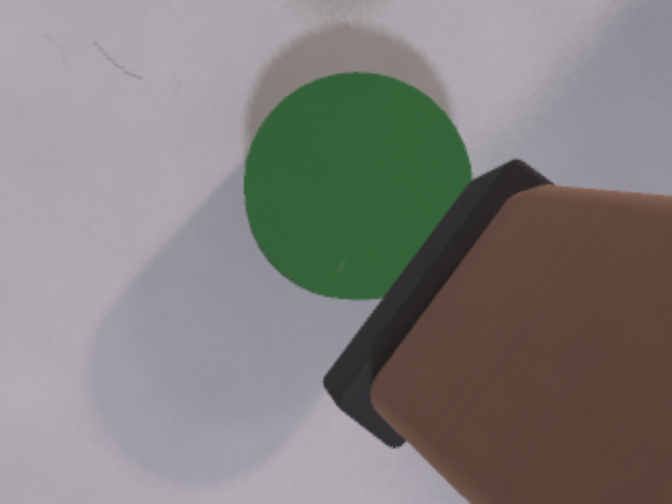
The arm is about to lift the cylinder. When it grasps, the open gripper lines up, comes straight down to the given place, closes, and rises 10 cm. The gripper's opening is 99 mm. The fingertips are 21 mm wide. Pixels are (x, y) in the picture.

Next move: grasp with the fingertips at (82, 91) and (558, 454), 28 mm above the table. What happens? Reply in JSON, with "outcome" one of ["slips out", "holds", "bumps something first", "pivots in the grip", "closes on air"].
{"outcome": "closes on air"}
